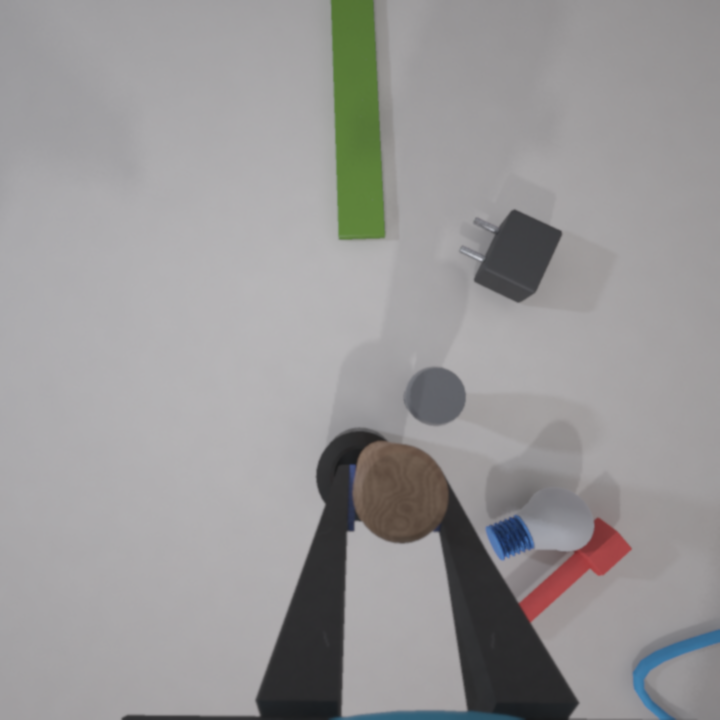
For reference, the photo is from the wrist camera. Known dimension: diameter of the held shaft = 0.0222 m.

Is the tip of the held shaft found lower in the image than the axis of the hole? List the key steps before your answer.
Tip at [382, 466], hole at [359, 475]
Gap along the axis ≈ 7.1 mm
Pushed straight in, it lands at [381, 464]
Its miss has a component of 11.5 px up in the image
Scale that way ≈ 2.22 px/mm
Offset = 11.5 / 2.22 = 5.2 mm
Answer: no

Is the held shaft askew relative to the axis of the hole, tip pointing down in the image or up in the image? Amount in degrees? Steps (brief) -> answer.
Tip at [382, 466]
50 mm back along its center line: [390, 478]
If it were straight, that would be at [392, 492]
The difference has a component of 13.8 px up in the image
At about 3.33 px/mm, that's 13.8 / 3.33 = 4.1 mm
Its rear end leans asin(4.1 / 50) = 5° that way, so its tip points down in the image
Answer: down, 5 deg

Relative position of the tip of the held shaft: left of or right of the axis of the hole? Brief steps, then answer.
Tip at [382, 466], hole at [359, 475]
Gap along the axis ≈ 7.1 mm
Pushed straight in, it lands at [381, 464]
Its miss has a component of 21.7 px right
Scale that way ≈ 2.15 px/mm
Offset = 21.7 / 2.15 = 10.1 mm
Answer: right

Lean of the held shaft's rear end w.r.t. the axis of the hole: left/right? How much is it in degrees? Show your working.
Tip at [382, 466]
50 mm back along its center line: [390, 478]
If it were straight, that would be at [392, 492]
The difference has a component of 1.1 px left
At about 3.21 px/mm, that's 1.1 / 3.21 = 0.3 mm
Its rear end leans asin(0.3 / 50) = 0° that way
Answer: 0 deg
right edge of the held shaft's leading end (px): [402, 466]
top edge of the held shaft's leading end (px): [382, 445]
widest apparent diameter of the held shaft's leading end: 42 px
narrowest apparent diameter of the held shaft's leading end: 40 px
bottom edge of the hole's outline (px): [359, 502]
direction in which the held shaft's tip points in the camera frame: [0.01, 0.21, 0.98]
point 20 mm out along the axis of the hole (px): [359, 484]
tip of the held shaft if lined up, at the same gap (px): [359, 478]
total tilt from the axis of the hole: 5 deg
